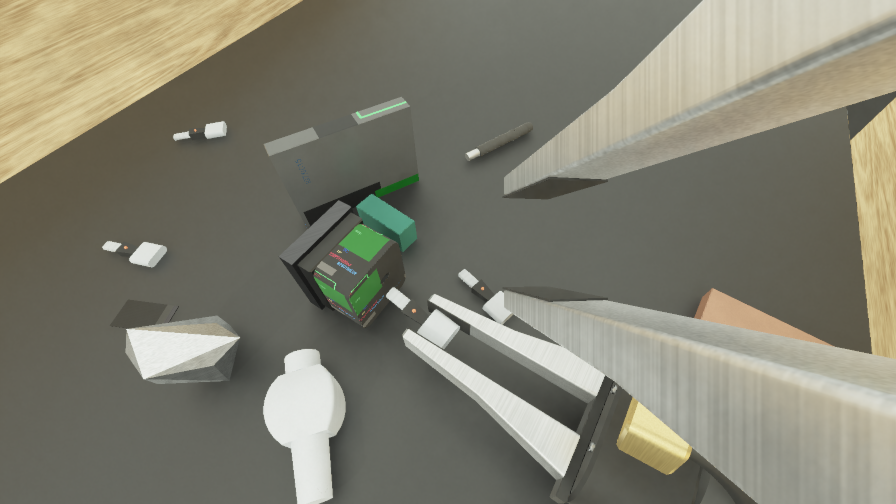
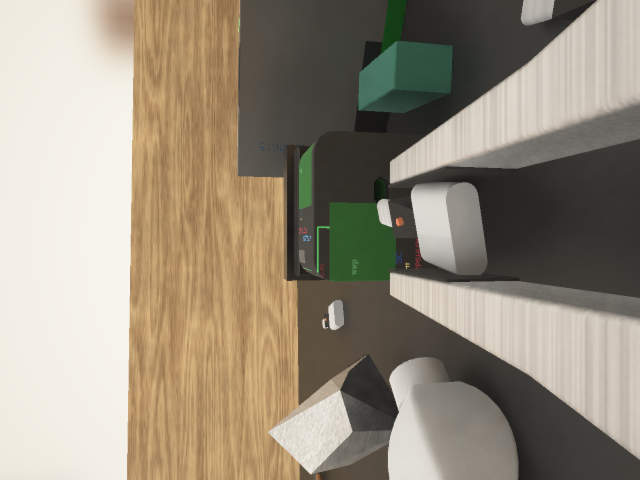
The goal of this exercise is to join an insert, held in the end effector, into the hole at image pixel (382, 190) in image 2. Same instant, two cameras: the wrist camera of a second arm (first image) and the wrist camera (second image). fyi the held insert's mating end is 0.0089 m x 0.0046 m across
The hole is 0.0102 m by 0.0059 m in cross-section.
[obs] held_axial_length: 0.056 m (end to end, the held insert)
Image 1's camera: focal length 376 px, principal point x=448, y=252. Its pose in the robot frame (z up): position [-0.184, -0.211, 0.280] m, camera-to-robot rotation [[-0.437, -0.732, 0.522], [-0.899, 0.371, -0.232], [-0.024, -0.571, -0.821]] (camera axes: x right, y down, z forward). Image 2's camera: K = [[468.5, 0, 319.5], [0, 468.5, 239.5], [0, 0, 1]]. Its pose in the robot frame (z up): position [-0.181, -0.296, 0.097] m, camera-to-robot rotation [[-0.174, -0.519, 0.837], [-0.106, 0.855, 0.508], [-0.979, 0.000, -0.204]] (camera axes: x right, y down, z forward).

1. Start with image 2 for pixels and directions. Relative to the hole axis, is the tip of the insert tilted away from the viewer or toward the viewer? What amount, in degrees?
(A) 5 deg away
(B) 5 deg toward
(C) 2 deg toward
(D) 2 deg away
D
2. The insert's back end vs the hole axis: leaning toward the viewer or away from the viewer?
Toward
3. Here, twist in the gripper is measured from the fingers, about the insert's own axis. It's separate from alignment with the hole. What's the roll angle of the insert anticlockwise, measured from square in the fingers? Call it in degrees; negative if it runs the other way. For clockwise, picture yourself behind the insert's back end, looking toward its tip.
13
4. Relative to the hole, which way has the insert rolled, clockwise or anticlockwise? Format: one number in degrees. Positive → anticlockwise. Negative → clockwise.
13
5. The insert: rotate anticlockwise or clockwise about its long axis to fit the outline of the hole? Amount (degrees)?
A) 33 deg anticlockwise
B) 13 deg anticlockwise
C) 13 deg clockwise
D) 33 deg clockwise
C
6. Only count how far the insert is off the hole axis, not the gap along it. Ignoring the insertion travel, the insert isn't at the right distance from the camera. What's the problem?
It's too close to the camera.
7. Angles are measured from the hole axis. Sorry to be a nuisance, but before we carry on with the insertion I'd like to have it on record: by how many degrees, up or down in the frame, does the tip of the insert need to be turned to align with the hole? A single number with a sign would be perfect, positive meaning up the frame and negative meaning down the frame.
-8°
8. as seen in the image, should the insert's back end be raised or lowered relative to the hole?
it should be raised.
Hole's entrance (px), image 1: x=385, y=278
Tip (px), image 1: x=390, y=292
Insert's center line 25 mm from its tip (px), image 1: x=415, y=312
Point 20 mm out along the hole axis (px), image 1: x=406, y=290
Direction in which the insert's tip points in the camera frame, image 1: [-0.76, -0.52, 0.39]
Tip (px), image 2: x=384, y=211
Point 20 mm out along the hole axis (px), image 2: x=402, y=184
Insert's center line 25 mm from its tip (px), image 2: x=413, y=218
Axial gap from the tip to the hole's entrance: 12.1 mm
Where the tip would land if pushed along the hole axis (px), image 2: x=373, y=213
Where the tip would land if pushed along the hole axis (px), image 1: x=377, y=284
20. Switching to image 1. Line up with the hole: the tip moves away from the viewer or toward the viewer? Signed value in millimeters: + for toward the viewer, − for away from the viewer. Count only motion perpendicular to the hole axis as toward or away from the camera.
-6.2
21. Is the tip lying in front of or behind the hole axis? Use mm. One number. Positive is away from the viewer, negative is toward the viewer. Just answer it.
-6.2
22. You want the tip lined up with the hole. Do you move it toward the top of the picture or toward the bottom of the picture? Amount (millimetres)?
6.7 mm up
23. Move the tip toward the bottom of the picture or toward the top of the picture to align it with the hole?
Up
